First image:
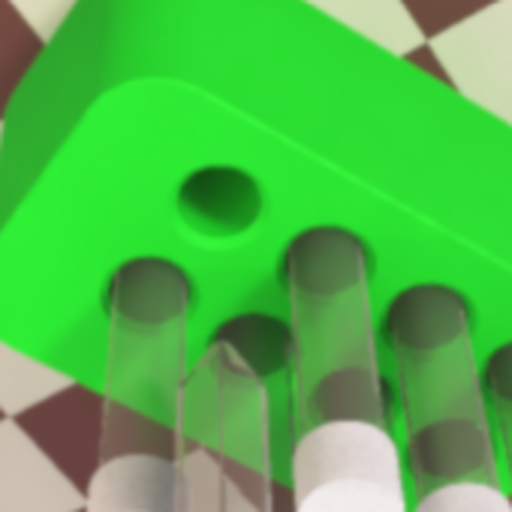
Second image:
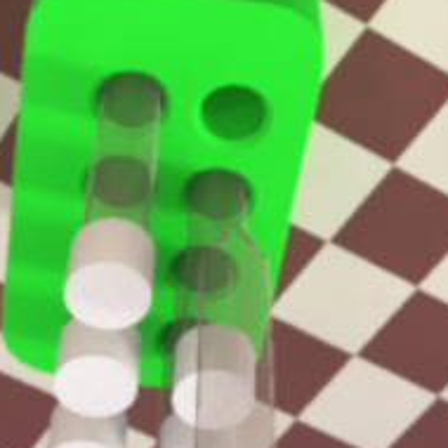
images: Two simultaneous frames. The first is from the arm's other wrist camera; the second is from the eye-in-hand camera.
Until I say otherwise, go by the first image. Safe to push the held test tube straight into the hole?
Yes. It's lined up and straight, so guide it straight in.
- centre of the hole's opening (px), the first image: (219, 207)
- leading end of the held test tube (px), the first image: (221, 349)
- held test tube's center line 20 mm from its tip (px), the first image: (222, 476)
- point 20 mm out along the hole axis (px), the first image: (220, 306)
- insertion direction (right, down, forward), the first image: [0.00, -0.55, 0.84]
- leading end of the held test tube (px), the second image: (234, 229)
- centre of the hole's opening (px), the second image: (232, 117)
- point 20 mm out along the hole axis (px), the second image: (232, 194)
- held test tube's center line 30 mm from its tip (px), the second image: (234, 387)
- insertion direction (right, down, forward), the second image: [0.00, -0.55, 0.84]
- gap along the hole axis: 28.0 mm
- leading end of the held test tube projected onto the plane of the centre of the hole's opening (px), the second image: (234, 117)
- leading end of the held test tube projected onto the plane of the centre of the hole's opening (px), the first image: (220, 205)
